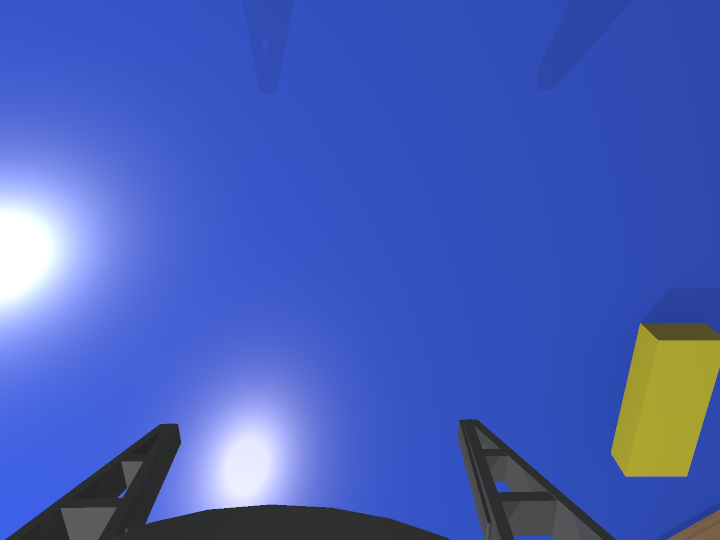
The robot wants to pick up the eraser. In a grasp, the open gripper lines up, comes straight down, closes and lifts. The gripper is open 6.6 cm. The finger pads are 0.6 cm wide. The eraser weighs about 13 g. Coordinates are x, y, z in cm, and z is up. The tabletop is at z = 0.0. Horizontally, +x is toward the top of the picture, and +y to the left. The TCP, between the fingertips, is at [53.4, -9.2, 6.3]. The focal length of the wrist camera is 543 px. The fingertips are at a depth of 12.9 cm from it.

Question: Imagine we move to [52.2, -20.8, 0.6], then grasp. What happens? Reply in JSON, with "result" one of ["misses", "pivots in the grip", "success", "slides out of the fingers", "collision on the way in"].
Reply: {"result": "success"}

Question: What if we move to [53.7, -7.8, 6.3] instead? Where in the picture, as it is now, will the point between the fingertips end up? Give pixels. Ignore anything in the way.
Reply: [256, 422]

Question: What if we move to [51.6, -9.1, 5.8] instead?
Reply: [319, 474]
